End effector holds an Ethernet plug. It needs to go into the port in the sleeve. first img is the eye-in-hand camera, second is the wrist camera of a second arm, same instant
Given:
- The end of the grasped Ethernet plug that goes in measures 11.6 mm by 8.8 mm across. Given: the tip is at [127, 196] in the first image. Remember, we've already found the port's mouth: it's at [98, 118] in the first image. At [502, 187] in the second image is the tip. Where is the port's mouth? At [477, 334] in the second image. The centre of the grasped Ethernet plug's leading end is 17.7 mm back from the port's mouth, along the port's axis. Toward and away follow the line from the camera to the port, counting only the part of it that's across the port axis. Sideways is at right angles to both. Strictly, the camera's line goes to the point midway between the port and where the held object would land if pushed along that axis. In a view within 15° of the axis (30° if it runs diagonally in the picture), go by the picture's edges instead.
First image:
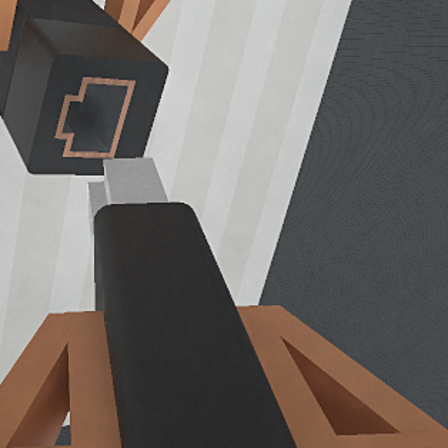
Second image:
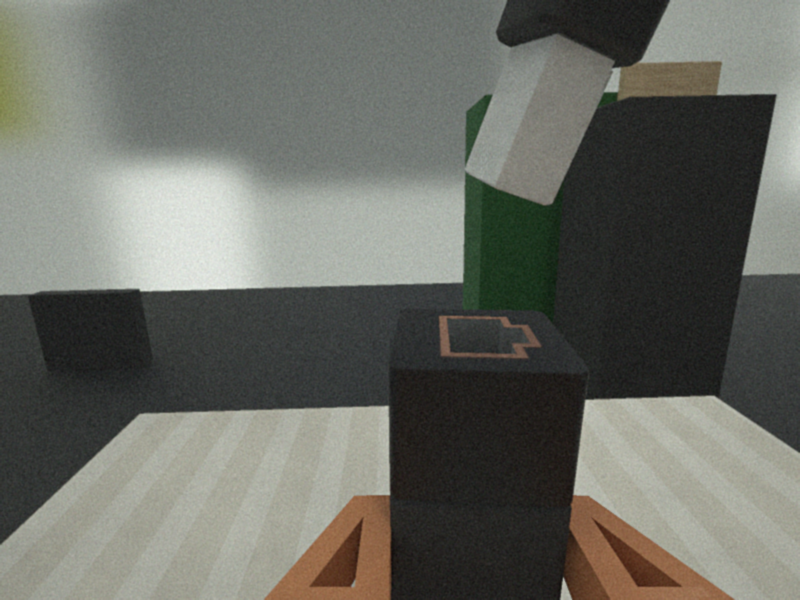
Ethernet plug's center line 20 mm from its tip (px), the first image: [150, 289]
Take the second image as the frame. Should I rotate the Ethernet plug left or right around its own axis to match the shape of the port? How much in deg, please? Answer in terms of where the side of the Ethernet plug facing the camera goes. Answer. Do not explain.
13.6° left
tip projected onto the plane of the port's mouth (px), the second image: [493, 328]
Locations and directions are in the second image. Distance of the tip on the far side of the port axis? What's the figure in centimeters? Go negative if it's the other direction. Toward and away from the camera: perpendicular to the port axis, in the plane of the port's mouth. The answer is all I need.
0.3
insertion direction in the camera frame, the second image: [0.00, 0.96, 0.27]
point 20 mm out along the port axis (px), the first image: [154, 191]
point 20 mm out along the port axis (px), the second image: [486, 167]
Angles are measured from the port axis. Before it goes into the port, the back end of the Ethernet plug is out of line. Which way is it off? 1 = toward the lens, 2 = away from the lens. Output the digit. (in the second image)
1
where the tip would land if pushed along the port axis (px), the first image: [82, 131]
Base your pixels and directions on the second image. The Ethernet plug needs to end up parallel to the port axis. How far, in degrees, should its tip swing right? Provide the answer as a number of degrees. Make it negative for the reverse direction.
19.8
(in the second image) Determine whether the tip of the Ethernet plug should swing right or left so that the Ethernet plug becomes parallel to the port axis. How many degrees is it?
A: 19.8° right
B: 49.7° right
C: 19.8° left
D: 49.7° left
A
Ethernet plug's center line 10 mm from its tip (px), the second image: [538, 99]
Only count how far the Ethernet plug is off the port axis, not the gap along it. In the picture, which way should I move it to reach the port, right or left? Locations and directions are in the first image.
right
